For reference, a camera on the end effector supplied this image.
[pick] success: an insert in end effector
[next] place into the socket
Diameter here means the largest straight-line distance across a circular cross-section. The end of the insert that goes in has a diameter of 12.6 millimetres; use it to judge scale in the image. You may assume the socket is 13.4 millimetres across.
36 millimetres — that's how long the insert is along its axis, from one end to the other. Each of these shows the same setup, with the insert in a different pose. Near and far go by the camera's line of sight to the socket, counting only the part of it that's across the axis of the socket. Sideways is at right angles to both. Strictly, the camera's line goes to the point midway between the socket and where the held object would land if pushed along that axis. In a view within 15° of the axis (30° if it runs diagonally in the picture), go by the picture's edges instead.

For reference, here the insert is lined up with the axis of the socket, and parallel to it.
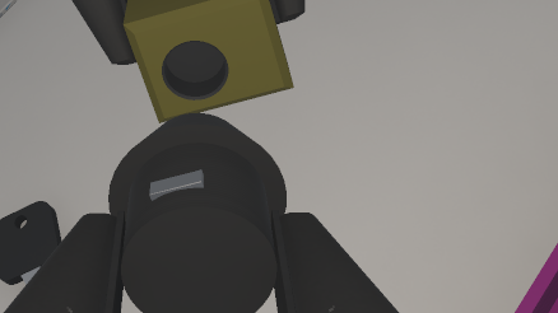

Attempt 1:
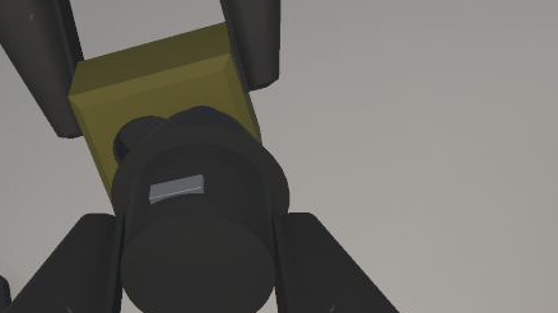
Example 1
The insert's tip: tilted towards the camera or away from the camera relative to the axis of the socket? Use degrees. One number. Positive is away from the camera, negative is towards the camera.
-4
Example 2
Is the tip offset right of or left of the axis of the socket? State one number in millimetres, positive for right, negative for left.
9
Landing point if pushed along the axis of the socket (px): [202, 124]

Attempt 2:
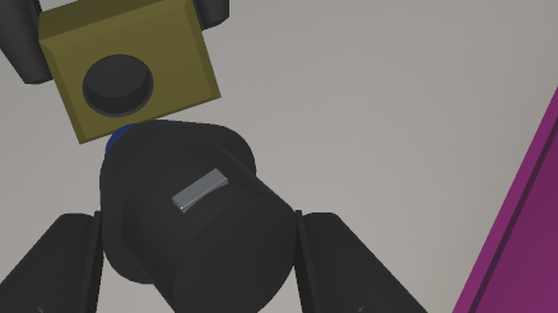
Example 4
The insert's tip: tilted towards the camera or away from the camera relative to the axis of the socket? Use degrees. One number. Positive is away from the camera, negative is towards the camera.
-3
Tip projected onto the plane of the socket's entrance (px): [119, 95]

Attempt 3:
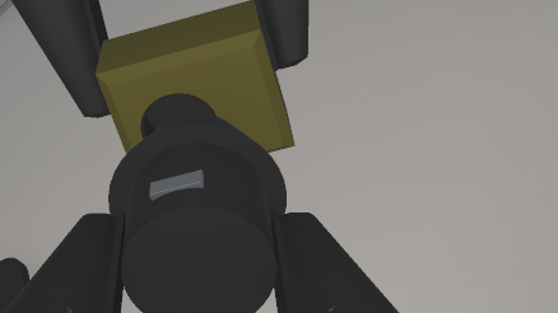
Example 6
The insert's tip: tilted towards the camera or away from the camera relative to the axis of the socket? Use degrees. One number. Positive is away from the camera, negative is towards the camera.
0
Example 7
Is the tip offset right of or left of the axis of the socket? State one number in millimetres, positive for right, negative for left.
3
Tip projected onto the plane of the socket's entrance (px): [196, 134]

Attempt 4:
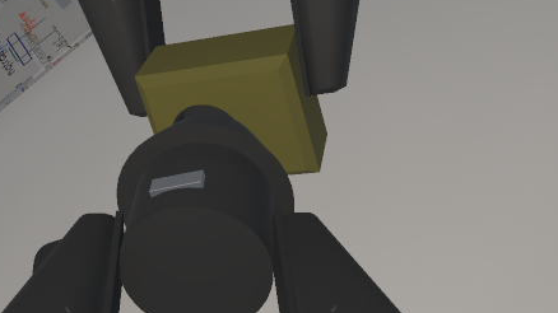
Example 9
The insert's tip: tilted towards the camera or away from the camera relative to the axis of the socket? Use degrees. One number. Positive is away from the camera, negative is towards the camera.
3
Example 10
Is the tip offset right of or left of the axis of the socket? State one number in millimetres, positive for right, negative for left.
1
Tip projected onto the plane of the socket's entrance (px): [220, 119]

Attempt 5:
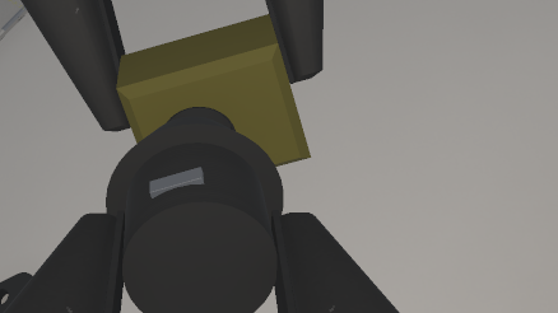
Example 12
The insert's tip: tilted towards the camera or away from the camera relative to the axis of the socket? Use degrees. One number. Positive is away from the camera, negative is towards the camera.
1
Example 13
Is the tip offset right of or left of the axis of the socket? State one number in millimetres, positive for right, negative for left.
-2
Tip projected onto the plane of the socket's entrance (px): [189, 135]
